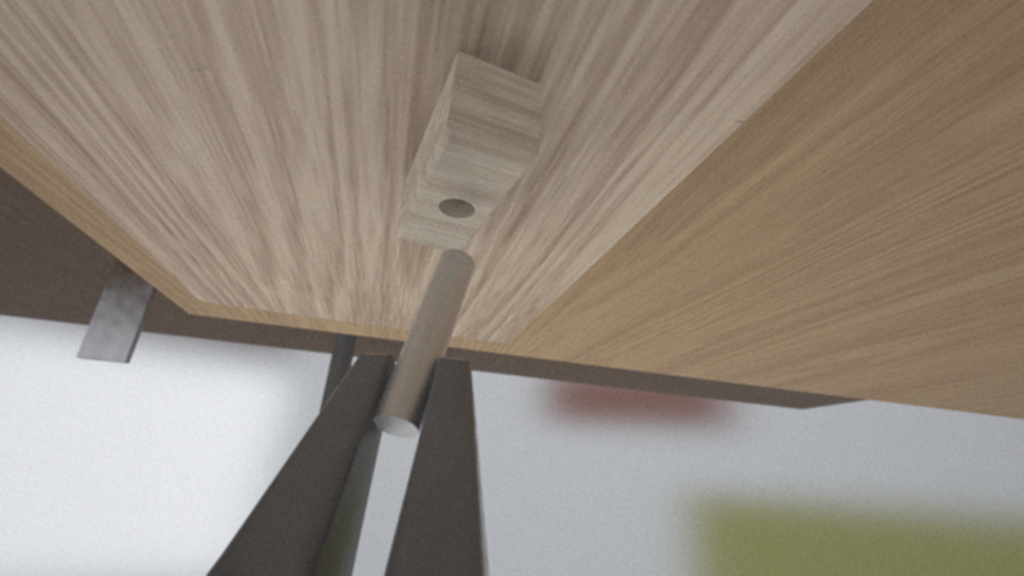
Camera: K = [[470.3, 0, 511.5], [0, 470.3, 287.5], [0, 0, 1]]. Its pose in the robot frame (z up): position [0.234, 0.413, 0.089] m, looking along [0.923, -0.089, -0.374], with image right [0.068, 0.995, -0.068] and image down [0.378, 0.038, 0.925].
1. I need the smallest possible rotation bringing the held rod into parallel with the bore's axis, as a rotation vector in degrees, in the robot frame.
[-6, 20, 0]
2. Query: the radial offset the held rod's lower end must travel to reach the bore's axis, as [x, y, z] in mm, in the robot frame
[0.6, -2.2, 0.0]
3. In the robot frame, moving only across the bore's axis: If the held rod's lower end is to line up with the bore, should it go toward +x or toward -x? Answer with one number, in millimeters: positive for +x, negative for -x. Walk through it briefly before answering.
Move to the right ≈ -2.0 mm, along [0.23, 0.97, 0.00]
Move away from the viewer ≈ 1.1 mm, along [0.97, -0.23, 0.00]
x: -2.0 × 0.23 + 1.1 × 0.97 = 0.6 mm
So: +0.6
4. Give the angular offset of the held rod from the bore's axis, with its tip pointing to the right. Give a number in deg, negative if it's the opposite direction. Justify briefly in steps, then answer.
Tip at (457, 262)
30 mm back along its center line: (421, 359)
If it were straight, that would be at (443, 379)
The difference has a component of 24.0 px to the left
At about 4.54 px/mm, that's 24.0 / 4.54 = 5.3 mm
Its back end leans asin(5.3 / 30) = 10° that way, so its tip points to the right
So: +10
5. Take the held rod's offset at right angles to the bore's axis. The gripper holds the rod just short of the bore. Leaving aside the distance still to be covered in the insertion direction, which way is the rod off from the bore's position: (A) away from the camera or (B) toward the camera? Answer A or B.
B
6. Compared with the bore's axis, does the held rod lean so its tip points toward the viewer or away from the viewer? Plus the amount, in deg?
away, 18°
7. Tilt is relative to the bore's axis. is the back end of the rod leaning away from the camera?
no
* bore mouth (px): (456, 208)
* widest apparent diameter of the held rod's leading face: 36 px
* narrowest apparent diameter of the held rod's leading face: 24 px
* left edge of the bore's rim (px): (438, 206)
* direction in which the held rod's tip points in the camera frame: [0.19, -0.73, 0.66]
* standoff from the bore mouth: 16.2 mm
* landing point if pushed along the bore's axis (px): (464, 207)
